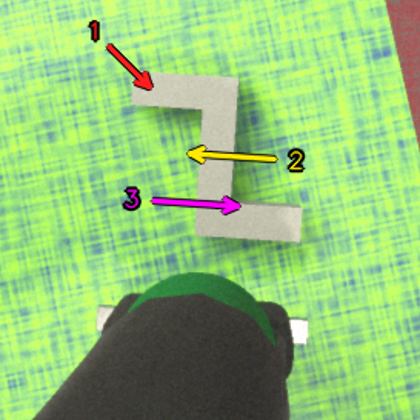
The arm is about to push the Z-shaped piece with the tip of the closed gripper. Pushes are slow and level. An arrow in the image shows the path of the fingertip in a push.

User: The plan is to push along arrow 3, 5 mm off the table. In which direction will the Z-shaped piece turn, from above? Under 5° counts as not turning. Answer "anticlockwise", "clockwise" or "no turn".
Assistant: anticlockwise
